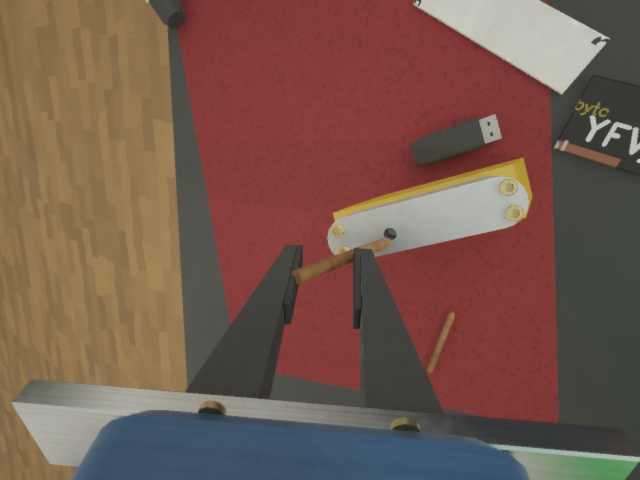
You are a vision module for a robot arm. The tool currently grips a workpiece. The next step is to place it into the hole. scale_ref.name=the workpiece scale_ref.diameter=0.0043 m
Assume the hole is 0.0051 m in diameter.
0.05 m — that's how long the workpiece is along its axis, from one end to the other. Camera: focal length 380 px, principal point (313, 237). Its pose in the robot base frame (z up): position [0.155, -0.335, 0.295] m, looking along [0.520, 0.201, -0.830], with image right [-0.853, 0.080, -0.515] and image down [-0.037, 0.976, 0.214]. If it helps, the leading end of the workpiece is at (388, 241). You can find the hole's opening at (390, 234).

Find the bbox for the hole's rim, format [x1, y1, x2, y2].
[383, 227, 396, 240]
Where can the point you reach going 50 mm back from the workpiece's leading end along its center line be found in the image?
(296, 276)
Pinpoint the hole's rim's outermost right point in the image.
(396, 234)
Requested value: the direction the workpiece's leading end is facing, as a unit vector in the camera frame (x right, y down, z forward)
[0.70, -0.21, 0.68]
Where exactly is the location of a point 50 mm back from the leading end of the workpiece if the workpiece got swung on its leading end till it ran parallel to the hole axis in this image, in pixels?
(365, 273)
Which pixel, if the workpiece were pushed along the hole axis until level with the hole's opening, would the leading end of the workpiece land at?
(389, 240)
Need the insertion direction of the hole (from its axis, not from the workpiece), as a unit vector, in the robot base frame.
[0.23, 0.05, -0.97]
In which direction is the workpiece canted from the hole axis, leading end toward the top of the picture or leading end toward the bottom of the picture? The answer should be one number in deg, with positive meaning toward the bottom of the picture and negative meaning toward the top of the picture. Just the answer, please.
-5
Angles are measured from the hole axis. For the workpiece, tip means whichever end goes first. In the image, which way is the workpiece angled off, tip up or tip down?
Tip up
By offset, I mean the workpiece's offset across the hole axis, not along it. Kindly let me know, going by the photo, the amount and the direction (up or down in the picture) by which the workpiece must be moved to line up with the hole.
Up, 3 mm
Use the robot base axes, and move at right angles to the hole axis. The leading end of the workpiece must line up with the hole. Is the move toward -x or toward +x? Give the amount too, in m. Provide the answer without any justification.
0.000 m
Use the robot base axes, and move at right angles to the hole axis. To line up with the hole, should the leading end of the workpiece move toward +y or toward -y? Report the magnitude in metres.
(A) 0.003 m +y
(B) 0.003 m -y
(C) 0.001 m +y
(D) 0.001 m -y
B
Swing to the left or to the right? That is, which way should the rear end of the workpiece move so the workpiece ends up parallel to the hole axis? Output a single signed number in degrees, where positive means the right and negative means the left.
26
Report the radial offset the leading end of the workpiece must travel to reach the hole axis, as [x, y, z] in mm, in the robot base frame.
[-0.3, -2.6, -0.2]
